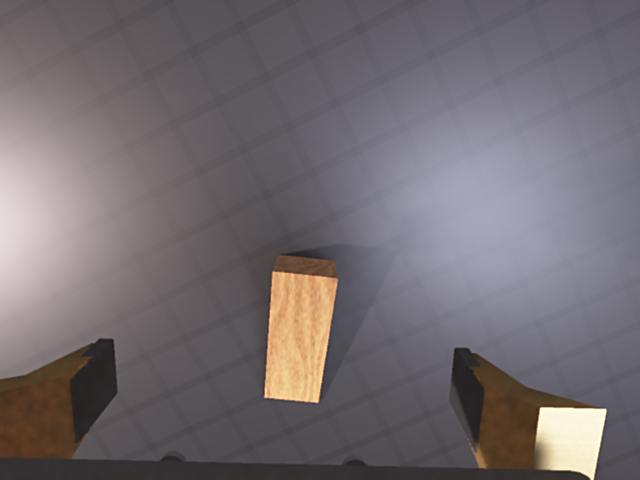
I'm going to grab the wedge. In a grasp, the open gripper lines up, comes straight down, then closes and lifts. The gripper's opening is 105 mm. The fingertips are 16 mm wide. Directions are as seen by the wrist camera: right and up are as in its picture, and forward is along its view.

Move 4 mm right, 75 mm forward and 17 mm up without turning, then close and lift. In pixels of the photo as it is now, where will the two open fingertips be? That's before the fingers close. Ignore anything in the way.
[195, 287] and [415, 293]

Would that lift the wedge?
Yes.
